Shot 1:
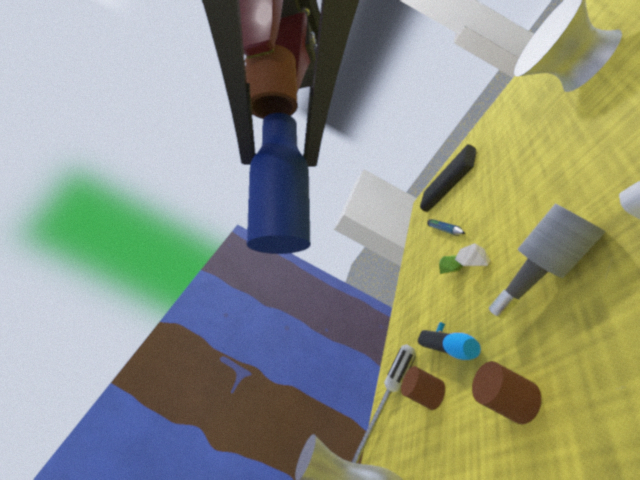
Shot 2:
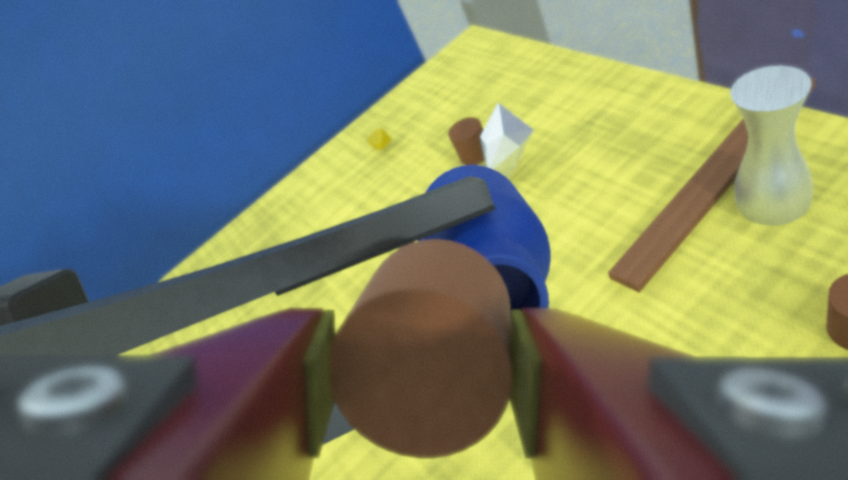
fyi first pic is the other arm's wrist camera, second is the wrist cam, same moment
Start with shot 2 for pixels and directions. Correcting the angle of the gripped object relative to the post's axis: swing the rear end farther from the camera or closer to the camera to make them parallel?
Farther

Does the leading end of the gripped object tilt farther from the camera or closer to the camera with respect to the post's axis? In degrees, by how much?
2° farther

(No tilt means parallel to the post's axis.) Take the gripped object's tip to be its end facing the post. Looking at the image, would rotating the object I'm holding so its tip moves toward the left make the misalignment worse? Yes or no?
No

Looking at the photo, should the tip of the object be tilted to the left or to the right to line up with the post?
To the left.

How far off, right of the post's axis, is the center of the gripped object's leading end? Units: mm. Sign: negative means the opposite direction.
-9.5
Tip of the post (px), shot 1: [279, 123]
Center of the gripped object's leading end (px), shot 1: [272, 107]
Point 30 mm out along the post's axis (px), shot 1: [280, 71]
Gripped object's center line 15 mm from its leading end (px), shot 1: [271, 76]
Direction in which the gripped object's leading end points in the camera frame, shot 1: [0.06, 0.98, -0.19]
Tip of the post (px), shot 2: [498, 304]
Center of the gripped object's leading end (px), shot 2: [437, 308]
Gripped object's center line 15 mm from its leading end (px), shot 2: [425, 350]
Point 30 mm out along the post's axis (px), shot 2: [531, 405]
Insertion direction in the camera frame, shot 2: [0.00, -0.27, 0.96]
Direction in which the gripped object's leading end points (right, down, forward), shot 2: [0.12, -0.26, 0.96]
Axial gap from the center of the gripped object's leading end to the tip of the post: 1.5 mm
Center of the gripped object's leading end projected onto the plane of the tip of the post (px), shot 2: [437, 305]
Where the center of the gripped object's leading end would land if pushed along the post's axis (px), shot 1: [272, 110]
